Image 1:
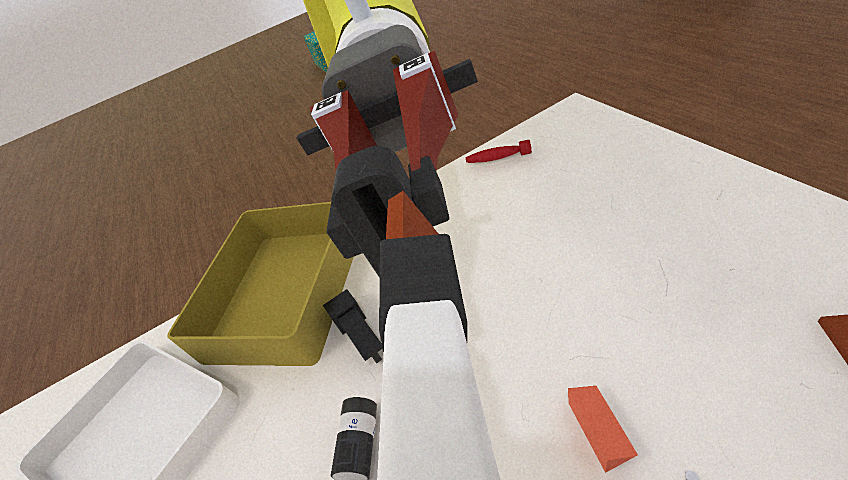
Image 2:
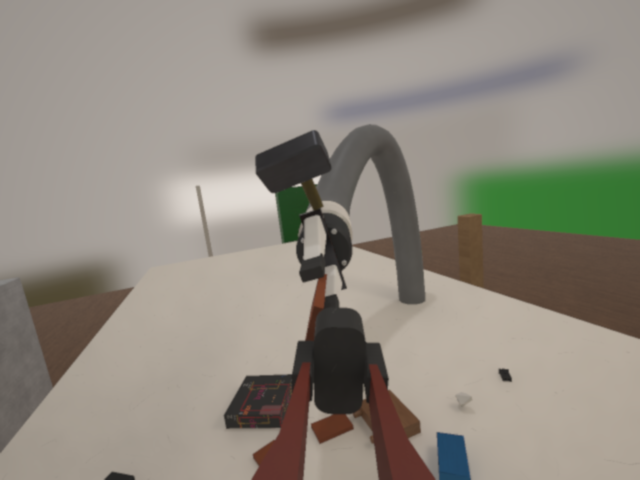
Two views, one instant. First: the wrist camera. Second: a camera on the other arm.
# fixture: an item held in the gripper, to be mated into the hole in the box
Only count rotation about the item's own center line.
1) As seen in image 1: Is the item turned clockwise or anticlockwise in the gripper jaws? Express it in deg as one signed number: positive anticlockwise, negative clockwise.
+31
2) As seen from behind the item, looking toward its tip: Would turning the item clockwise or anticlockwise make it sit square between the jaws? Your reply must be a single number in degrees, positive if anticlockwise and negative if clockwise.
-31
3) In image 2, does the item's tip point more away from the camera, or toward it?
toward
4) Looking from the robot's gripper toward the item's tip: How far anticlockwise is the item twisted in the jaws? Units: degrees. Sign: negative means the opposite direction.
+31
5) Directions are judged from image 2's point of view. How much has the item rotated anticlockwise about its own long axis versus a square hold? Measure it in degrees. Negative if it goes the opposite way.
-31
